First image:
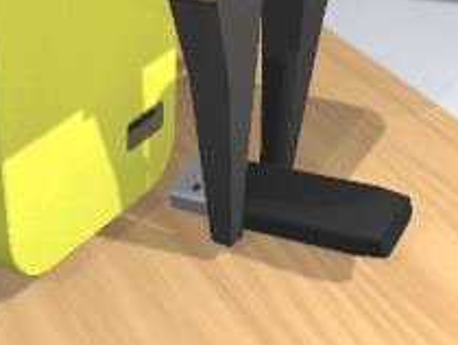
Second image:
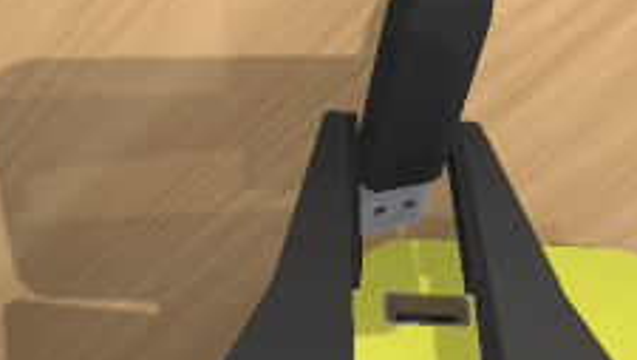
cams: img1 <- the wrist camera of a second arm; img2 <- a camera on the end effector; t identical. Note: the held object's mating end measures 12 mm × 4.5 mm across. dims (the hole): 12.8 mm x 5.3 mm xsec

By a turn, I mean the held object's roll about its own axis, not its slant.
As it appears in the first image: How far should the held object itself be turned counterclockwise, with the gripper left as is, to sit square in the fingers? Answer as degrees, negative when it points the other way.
-21
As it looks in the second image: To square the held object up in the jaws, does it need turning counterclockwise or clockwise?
Clockwise
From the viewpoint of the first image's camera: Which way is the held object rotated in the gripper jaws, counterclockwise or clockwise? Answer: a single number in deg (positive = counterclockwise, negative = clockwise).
21
